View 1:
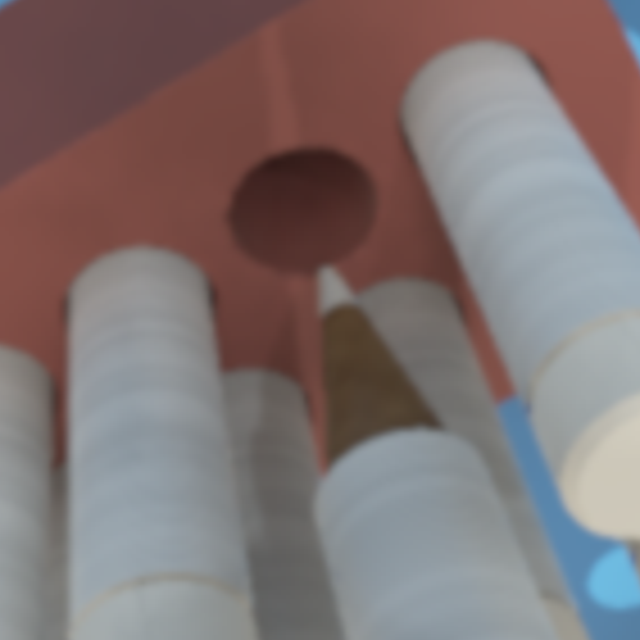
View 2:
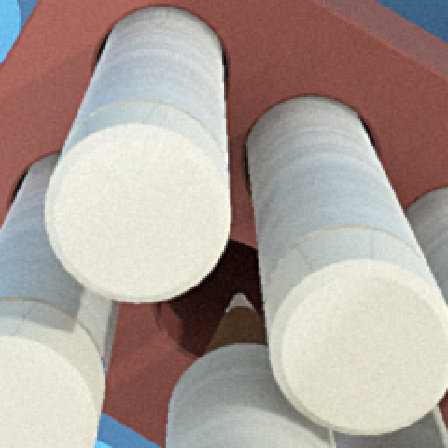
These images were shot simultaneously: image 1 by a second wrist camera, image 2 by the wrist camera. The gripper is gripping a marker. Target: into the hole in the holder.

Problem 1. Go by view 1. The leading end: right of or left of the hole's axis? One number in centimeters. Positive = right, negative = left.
0.1

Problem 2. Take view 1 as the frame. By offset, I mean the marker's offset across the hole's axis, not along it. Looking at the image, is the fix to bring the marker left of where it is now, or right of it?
The fix is to bring it left.

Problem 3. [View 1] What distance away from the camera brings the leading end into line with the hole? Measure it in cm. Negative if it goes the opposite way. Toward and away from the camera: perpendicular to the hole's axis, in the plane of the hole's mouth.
-0.4

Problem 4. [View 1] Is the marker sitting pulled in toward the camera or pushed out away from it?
Pushed out away from the camera, 4 mm.

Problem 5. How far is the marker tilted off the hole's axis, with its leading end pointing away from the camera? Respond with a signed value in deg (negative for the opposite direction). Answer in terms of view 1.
-1.5

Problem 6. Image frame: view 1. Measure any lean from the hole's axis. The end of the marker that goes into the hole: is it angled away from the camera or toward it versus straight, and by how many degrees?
Toward the camera, 1.5°

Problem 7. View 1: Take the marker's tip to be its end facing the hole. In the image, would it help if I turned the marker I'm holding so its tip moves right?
Yes
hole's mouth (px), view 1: (305, 214)
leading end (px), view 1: (327, 272)
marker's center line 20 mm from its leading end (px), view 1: (367, 392)
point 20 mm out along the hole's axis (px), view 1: (334, 322)
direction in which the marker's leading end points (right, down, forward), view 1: [-0.21, -0.55, 0.81]
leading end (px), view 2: (239, 299)
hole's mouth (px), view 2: (220, 301)
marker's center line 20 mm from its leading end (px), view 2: (244, 364)
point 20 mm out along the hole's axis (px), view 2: (221, 369)
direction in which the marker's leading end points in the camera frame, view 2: [0.09, -0.12, 0.99]
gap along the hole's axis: 0.7 cm
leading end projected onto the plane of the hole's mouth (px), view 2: (238, 280)
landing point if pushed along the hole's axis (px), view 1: (318, 239)

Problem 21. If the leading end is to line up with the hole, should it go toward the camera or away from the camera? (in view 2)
away

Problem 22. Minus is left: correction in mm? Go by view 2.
-3 mm

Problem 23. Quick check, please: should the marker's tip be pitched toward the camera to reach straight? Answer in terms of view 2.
Yes

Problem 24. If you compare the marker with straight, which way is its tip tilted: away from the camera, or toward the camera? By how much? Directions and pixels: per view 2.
Away from the camera, 2.4 degrees
